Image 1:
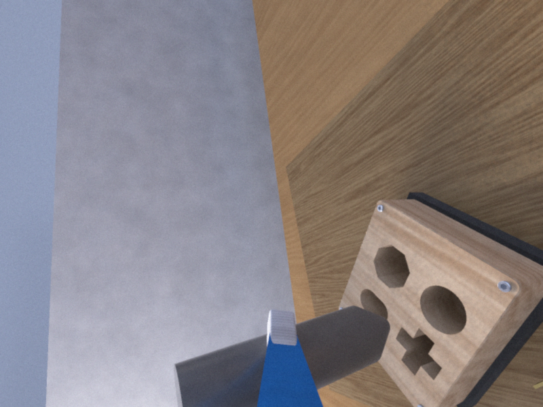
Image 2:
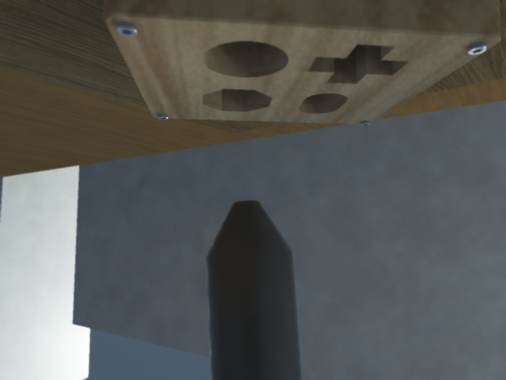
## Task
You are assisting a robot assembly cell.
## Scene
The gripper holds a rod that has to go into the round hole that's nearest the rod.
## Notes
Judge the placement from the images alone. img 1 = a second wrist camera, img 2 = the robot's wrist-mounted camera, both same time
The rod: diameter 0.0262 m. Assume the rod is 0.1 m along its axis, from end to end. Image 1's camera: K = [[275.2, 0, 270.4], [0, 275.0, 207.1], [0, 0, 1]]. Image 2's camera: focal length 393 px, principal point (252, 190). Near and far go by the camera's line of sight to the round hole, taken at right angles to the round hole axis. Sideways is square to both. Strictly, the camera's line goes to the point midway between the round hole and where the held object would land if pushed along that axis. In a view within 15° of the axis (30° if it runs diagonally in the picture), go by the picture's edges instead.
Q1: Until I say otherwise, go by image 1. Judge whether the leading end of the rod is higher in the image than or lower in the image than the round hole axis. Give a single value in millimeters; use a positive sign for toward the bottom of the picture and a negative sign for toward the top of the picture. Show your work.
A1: Tip at (384, 324), round hole at (441, 309)
Gap along the axis ≈ 44.3 mm
Pushed straight in, it lands at (439, 308)
Its miss has a component of 1.4 px toward the top of the picture
Scale that way ≈ 2.0 px/mm
Offset = 1.4 / 2.0 = 0.7 mm
So: -0.7
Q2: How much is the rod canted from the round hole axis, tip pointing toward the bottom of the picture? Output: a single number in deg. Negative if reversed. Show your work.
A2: Tip at (384, 324)
50 mm back along its center line: (300, 357)
If it were straight, that would be at (299, 348)
The difference has a component of 8.7 px toward the bottom of the picture
At about 2.64 px/mm, that's 8.7 / 2.64 = 3.3 mm
Its tail end leans asin(3.3 / 50) = 4° that way, so its tip points toward the top of the picture
So: -4
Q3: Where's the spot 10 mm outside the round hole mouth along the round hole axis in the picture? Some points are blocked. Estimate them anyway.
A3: (430, 312)
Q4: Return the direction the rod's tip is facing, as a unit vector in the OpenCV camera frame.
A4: [0.89, -0.10, 0.44]
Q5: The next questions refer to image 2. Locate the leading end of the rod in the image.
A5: (246, 201)
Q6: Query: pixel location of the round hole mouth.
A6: (245, 61)
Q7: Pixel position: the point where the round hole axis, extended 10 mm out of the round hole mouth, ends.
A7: (245, 92)
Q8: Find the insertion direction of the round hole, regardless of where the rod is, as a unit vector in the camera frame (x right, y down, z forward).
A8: [0.00, -1.00, 0.10]
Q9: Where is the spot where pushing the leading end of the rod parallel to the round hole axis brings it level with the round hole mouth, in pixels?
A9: (246, 62)
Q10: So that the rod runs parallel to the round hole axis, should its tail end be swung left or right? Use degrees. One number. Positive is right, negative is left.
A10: -4
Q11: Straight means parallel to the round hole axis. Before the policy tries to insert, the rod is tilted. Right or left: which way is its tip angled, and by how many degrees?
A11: Left, 4 degrees
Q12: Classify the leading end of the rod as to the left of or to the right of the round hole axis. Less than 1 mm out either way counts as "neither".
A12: neither
